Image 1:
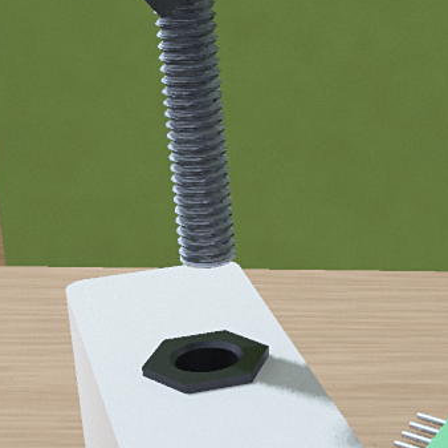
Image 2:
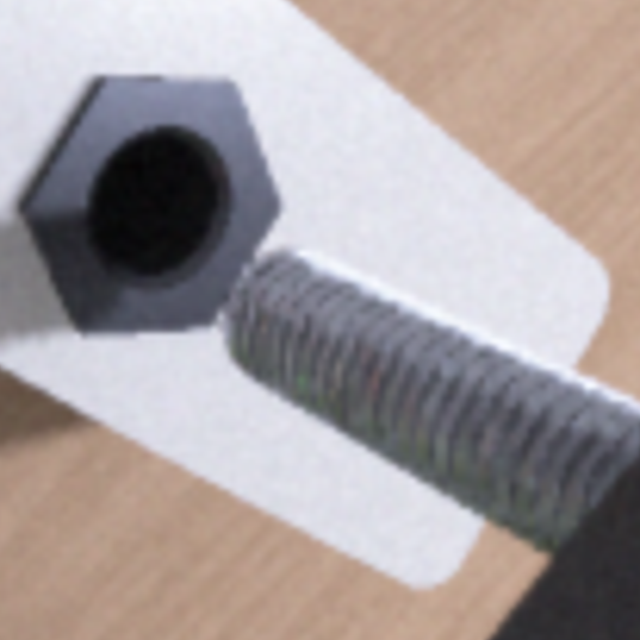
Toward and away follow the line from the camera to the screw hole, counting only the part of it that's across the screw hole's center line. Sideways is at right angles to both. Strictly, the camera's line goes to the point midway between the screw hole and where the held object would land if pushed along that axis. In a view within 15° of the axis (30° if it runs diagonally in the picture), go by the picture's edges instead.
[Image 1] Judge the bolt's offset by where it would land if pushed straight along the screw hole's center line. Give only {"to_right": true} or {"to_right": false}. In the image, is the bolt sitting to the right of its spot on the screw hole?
{"to_right": true}
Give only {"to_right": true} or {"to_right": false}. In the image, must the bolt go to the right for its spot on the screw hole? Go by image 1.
{"to_right": false}
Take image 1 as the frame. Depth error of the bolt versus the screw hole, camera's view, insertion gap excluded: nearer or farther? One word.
farther
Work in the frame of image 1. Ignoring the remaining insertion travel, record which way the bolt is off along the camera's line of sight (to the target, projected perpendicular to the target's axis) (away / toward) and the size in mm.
Away, 4 mm
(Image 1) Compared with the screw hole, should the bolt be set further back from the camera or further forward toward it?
Further forward
